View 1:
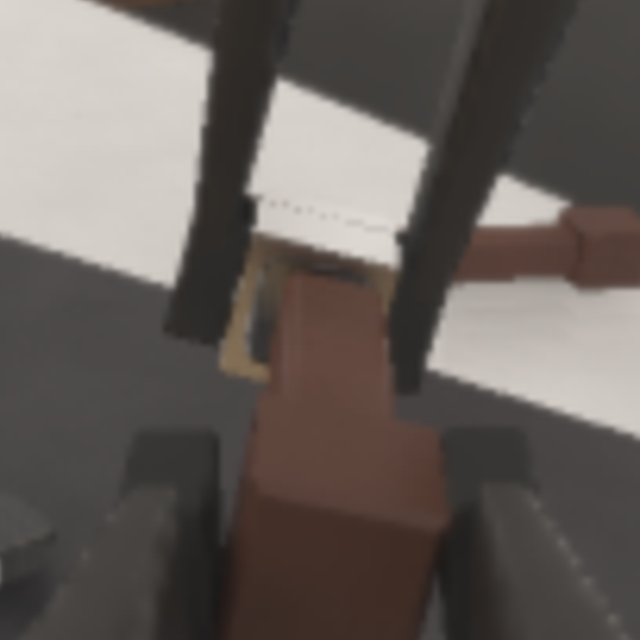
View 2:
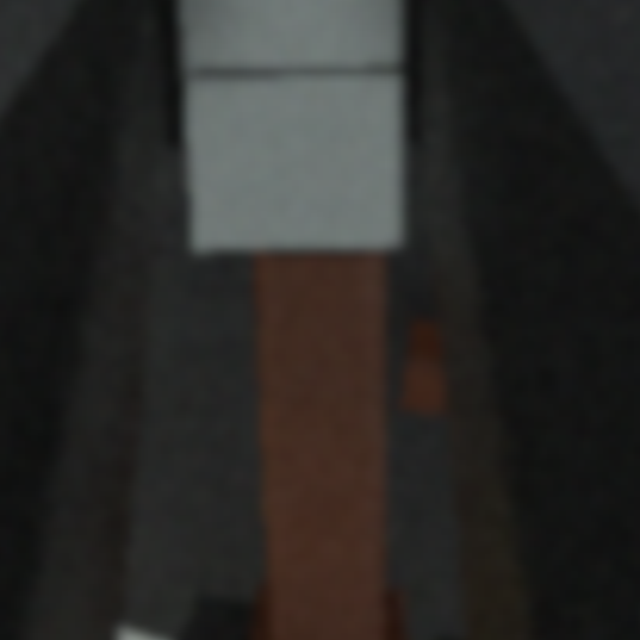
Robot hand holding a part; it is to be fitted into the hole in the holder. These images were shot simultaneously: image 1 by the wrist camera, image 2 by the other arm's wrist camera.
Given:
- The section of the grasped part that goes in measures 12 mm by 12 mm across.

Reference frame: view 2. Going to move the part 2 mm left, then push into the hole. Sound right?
Not yet. Turn the part 2.0 degrees clockwise, as seen from its back end. Then make that move, and slide it straight in.
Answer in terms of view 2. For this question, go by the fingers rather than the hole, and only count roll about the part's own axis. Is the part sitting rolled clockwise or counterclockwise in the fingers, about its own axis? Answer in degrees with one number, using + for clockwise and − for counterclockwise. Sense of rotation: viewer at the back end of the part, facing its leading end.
13.7
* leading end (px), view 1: [326, 327]
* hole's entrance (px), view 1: [308, 319]
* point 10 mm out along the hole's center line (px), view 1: [308, 343]
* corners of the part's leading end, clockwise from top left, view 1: [288, 269], [386, 291], [363, 384], [266, 363]
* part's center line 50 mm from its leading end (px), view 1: [328, 478]
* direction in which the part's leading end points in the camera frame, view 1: [-0.01, -0.34, 0.94]
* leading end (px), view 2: [321, 218]
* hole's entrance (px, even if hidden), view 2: [297, 196]
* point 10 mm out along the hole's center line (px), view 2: [299, 287]
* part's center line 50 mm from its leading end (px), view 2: [329, 615]
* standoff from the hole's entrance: 2 mm
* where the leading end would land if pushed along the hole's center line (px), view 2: [320, 197]
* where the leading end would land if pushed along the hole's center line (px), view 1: [326, 322]
